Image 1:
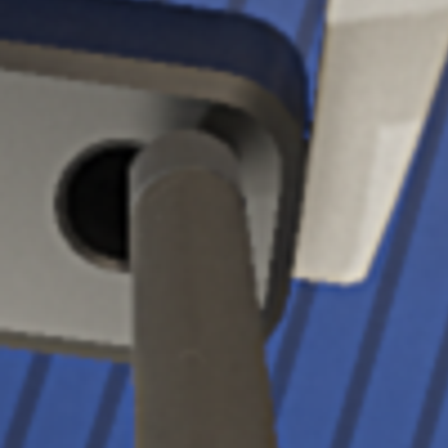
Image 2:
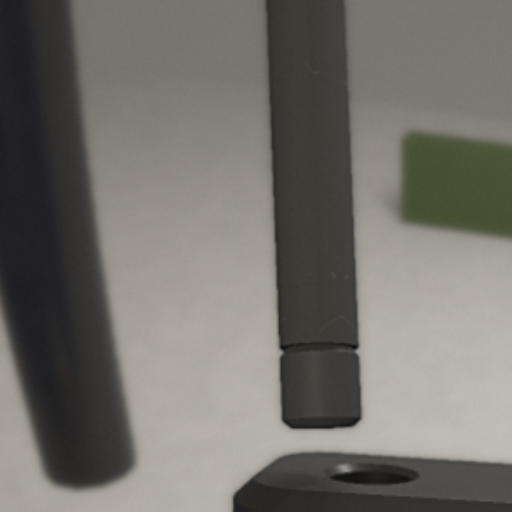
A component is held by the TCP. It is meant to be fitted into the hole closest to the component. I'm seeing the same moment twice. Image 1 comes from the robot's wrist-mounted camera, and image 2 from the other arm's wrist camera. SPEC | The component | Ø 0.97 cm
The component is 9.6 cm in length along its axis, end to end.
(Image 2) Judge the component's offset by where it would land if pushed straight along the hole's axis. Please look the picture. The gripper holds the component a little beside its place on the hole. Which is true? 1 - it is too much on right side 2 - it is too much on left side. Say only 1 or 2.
2
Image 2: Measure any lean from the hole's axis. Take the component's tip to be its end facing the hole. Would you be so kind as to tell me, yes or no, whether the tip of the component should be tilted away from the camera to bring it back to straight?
Yes
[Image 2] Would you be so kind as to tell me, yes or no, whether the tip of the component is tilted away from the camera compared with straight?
No
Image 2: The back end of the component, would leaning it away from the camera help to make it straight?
No
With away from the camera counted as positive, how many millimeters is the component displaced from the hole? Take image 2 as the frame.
-3.4 mm
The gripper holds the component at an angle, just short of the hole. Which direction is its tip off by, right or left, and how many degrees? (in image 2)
Right, 4 degrees
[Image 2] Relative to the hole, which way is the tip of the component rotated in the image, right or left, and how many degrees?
Right, 4 degrees
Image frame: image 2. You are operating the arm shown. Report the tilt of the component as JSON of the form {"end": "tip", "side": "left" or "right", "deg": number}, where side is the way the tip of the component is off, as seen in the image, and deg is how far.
{"end": "tip", "side": "right", "deg": 4}
